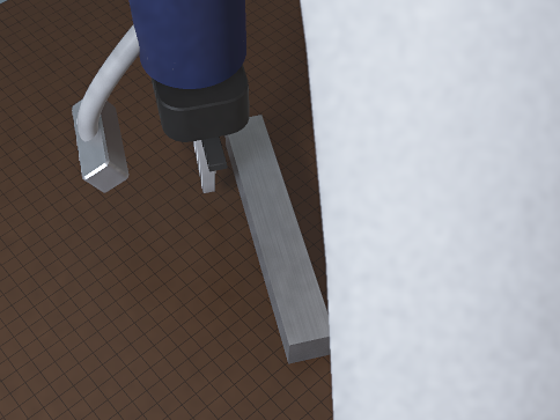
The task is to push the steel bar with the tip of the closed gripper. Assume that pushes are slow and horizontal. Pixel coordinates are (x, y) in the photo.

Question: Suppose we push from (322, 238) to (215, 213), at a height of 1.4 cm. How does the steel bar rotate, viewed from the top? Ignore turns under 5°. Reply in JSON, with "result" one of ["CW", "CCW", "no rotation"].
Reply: {"result": "no rotation"}
